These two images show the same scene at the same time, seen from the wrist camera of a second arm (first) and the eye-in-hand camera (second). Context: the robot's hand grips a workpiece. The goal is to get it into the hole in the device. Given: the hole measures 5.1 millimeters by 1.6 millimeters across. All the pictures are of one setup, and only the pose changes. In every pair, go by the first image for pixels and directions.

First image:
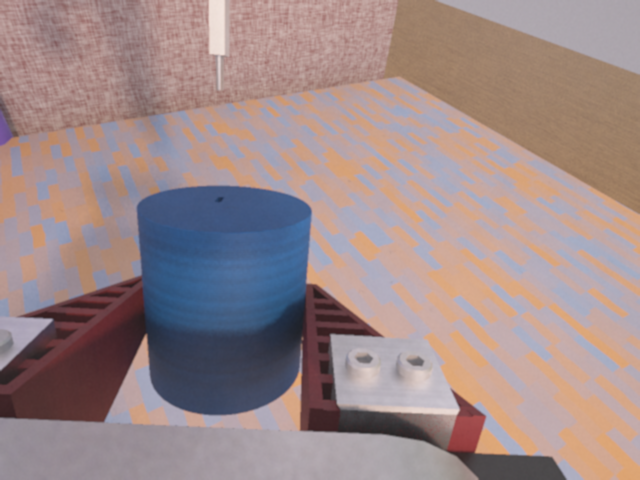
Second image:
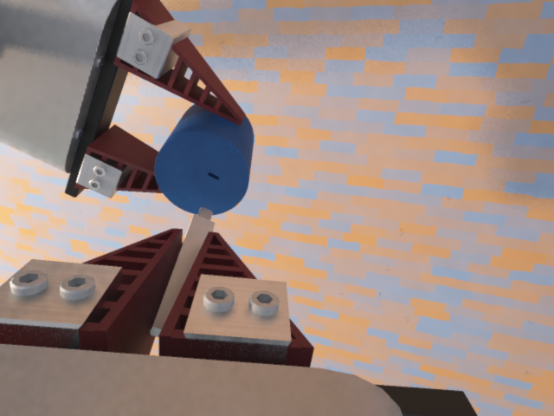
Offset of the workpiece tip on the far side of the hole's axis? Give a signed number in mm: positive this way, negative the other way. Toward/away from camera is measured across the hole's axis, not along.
1
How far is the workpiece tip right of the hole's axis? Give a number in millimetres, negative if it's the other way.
0
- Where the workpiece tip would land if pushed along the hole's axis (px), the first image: [220, 198]

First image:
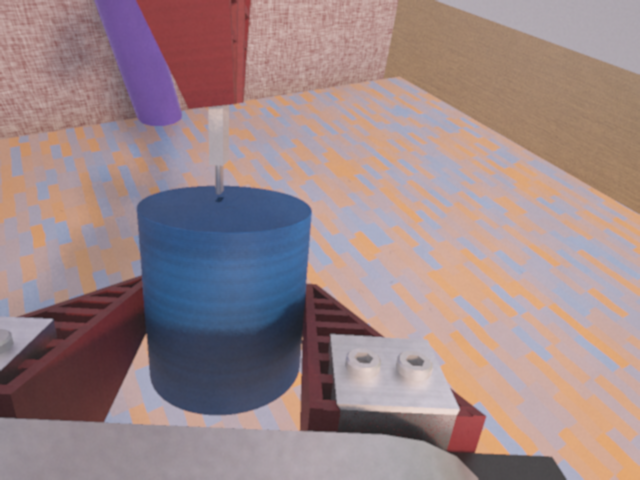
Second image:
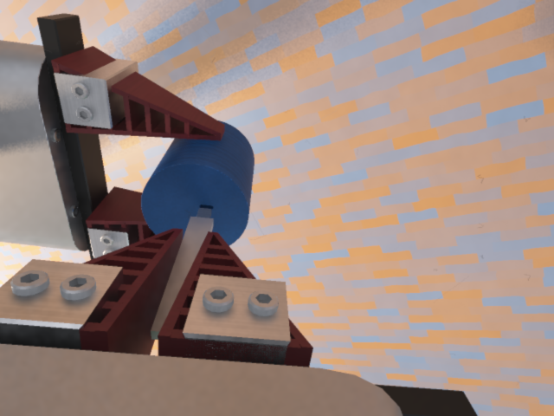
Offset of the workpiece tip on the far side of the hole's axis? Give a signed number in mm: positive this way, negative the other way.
0
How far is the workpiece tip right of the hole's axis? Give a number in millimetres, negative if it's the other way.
0
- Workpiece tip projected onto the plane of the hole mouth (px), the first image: [219, 199]

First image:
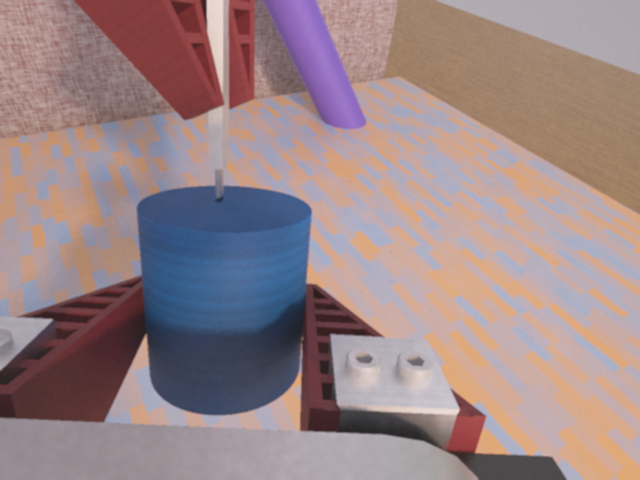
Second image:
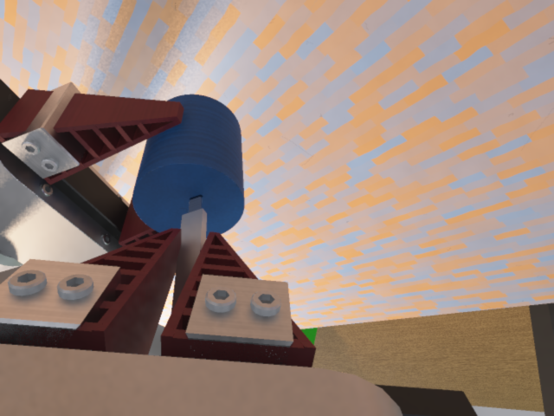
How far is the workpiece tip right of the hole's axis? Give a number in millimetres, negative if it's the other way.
0
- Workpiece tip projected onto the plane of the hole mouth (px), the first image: [219, 199]
